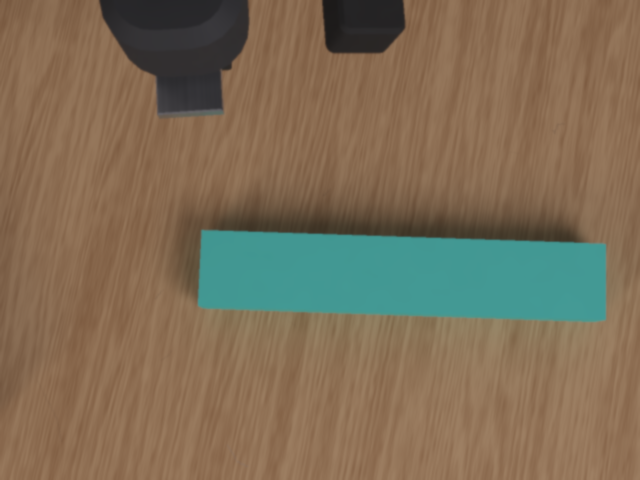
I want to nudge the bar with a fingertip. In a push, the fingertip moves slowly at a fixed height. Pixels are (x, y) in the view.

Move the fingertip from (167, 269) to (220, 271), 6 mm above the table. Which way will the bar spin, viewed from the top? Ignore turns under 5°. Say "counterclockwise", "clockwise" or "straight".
straight
